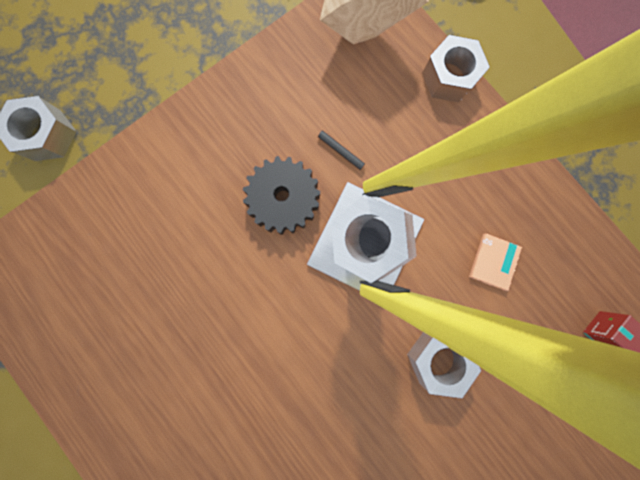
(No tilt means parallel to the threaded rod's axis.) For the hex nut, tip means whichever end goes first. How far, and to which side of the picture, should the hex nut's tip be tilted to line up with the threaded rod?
29° to the left

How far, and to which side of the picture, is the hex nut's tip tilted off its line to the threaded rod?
29° to the right

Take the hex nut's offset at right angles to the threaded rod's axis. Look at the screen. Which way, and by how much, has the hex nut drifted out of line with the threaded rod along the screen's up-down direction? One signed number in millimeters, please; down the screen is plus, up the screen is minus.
+2.3 mm

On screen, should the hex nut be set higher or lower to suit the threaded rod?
higher

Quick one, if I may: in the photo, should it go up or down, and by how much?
Up, 2.3 mm

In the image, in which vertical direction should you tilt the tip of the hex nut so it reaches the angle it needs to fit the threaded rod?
Down

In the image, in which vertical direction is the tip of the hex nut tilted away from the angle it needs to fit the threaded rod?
Up

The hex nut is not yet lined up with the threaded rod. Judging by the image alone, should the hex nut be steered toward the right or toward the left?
Toward the left

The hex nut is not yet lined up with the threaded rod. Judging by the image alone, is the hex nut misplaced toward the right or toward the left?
Toward the right
